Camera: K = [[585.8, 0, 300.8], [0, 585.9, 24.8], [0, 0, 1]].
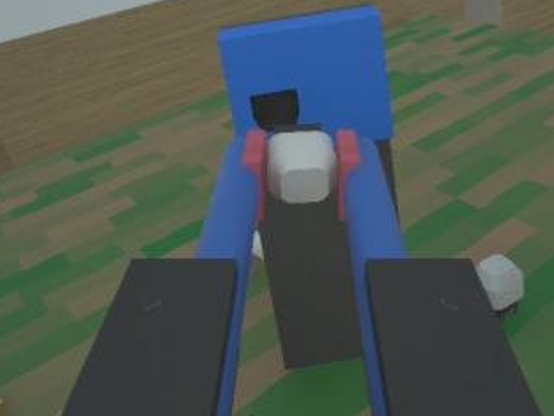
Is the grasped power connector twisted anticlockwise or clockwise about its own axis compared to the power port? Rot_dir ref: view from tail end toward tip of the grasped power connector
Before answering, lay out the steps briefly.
Across its tip, its midline runs from (273, 142) to (319, 140)
Matched to the power port, that would run from (273, 145) to (319, 137)
So it's rolled about 8° clockwise
Answer: clockwise
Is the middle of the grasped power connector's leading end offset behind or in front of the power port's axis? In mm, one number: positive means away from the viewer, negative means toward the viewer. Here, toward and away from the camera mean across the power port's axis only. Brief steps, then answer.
Tip at (296, 141), power port at (276, 111)
Gap along the axis ≈ 25.7 mm
Pushed straight in, it lands at (293, 112)
Its miss has a component of 2.9 px away from the viewer
Scale that way ≈ 2.32 px/mm
Offset = 2.9 / 2.32 = 1.2 mm
Answer: 1.2
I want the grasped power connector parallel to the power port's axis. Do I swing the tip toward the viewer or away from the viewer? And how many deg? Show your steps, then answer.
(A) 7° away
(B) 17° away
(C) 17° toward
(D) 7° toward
If it were straight, the grasped power connector would be seen about 26° from end-on
It's seen about 33° from end-on
Its tail end leans 33 - 26 = 7° away from the viewer, so its tip points toward the viewer
Answer: A
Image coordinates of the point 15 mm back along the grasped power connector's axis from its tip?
(301, 165)
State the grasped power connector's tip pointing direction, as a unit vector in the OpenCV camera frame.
[-0.10, -0.35, 0.93]
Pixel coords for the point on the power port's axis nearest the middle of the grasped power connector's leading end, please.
(277, 140)
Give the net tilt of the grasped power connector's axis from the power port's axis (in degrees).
7
